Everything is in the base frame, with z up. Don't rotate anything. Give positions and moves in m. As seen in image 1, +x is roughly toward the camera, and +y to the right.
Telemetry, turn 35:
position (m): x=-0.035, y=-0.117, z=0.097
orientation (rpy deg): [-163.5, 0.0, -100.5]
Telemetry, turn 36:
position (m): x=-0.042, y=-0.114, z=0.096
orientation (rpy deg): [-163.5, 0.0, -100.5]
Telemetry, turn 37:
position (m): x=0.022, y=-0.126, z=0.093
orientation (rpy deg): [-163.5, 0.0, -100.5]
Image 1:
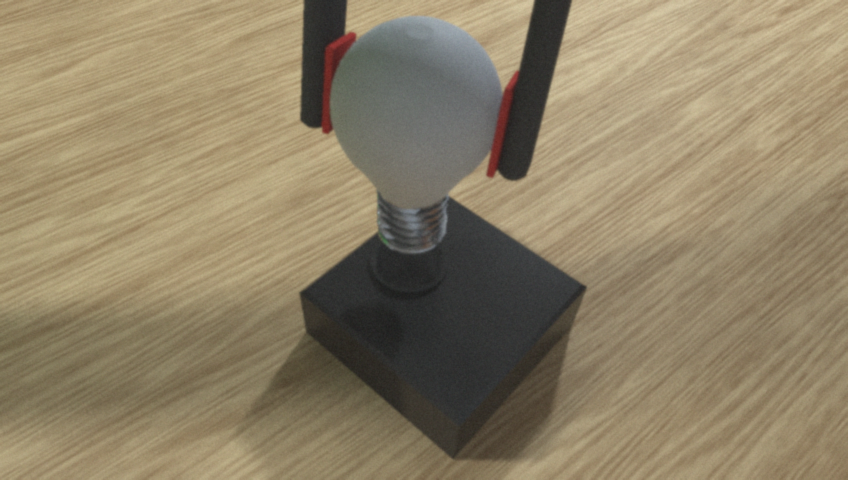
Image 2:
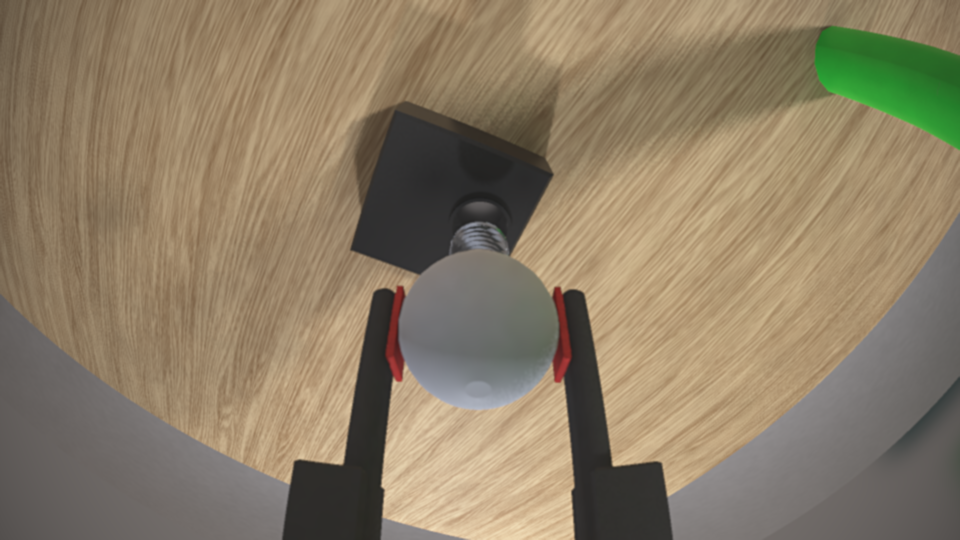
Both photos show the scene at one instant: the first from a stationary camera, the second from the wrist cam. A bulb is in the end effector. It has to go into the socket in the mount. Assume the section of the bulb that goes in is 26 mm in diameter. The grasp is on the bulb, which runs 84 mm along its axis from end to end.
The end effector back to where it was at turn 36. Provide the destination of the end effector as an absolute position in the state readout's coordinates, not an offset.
x=-0.042, y=-0.114, z=0.096
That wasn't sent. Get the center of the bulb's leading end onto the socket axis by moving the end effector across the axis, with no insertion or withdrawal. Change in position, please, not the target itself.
x=0.000, y=0.000, z=0.000
